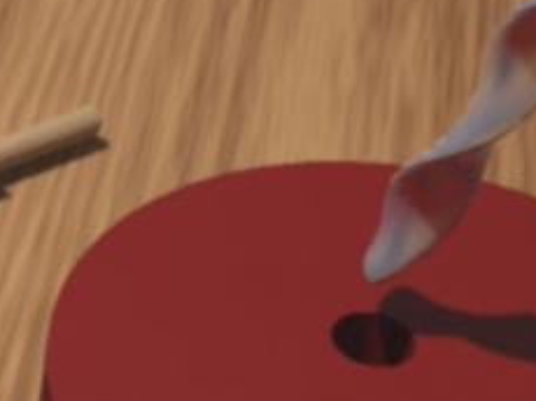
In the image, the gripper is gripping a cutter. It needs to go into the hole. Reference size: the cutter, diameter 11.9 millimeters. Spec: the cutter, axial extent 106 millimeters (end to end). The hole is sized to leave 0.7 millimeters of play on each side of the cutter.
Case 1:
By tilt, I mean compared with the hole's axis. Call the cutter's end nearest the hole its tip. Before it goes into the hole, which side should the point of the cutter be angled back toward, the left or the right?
It should be angled back toward the right.
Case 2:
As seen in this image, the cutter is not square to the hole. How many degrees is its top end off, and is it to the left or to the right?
15.4 degrees, to the right
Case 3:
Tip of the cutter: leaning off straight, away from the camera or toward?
Away
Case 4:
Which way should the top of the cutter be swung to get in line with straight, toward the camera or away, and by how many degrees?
Away from the camera, 7.9°
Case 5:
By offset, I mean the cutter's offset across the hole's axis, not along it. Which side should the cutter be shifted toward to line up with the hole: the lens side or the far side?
the lens side
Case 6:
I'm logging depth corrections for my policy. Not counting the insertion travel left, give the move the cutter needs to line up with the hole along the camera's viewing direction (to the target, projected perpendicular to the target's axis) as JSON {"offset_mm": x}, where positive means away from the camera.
{"offset_mm": -8}
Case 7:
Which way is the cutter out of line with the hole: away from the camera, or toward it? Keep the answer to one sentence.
It is out of line away from the camera.
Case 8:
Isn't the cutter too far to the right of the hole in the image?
No
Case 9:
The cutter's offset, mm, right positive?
-2 mm
